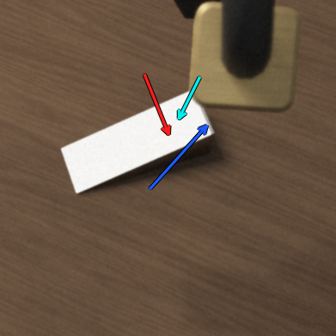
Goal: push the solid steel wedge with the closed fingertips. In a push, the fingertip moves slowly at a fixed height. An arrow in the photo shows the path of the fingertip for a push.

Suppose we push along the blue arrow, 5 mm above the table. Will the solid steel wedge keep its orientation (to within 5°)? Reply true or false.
false
